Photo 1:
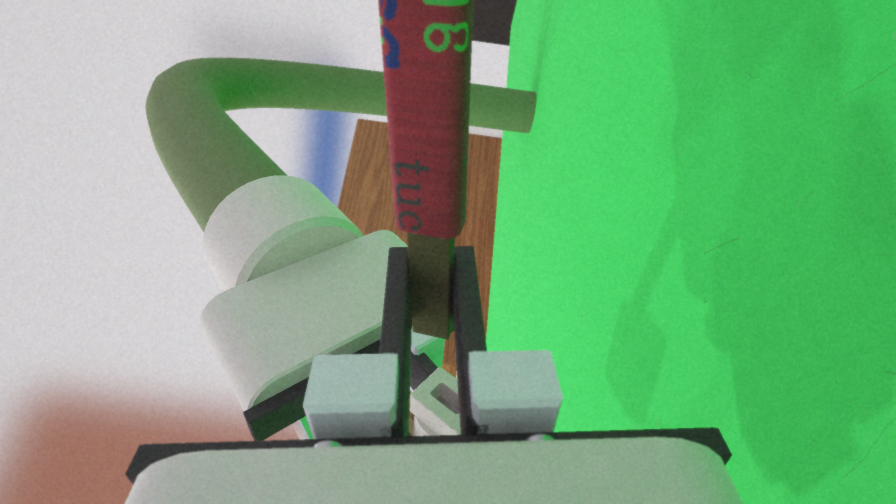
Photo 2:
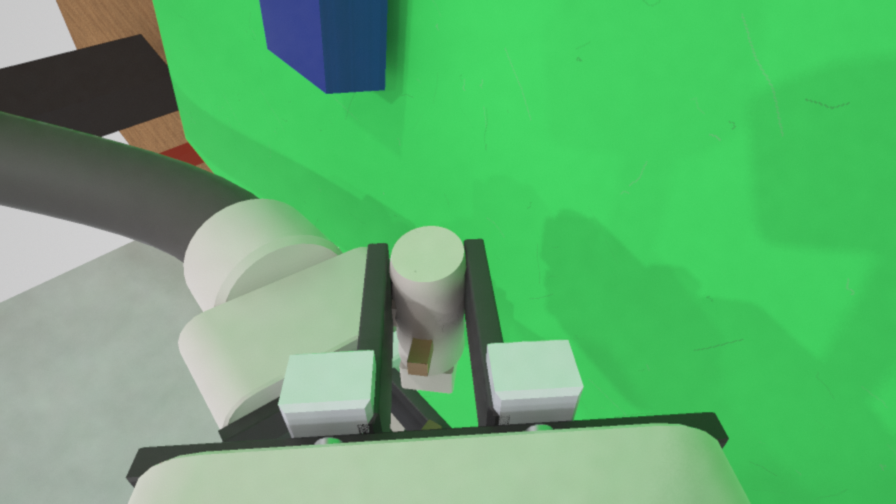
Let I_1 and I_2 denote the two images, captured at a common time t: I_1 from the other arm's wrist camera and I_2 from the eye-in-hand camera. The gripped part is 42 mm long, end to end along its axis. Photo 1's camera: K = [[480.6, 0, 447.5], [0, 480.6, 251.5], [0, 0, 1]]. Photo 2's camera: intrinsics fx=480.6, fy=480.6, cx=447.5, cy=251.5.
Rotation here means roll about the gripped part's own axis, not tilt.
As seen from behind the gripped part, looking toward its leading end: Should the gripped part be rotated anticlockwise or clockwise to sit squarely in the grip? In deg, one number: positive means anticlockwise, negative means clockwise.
+12
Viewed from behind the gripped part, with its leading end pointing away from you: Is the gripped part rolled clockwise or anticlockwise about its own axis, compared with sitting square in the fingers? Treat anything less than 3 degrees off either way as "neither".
Clockwise
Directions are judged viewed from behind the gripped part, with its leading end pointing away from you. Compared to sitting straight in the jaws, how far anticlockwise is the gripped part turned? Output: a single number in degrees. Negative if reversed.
-12
